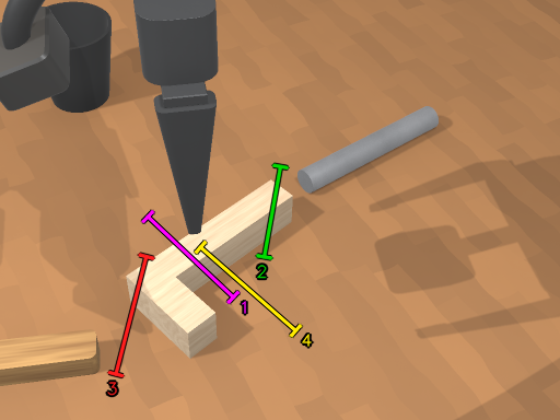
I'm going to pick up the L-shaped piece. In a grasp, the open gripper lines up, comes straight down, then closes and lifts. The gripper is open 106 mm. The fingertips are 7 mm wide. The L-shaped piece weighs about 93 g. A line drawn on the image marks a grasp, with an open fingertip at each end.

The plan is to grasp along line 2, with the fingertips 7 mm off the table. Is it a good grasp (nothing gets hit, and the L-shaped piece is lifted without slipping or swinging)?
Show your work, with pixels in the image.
Open fingertips: (264, 256) and (280, 166)
Way in: clear.
The fingers overlap it by 24 mm from their tips.
They meet a corner or a slope.
That's too steep for friction to hold.
Answer: No.
